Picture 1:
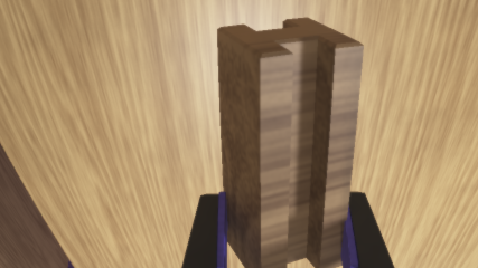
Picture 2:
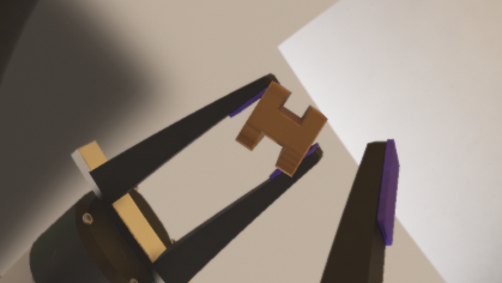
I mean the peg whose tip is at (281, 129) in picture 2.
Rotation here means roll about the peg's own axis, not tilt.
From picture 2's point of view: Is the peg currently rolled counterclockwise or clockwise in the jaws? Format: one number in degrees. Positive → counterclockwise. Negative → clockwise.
24

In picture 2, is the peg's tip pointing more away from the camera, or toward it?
toward

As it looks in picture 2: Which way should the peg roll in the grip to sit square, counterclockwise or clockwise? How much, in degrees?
clockwise, 24°

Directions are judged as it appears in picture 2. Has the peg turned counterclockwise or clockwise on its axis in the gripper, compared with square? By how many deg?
counterclockwise, 24°

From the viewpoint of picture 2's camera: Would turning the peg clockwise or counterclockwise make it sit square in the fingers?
clockwise
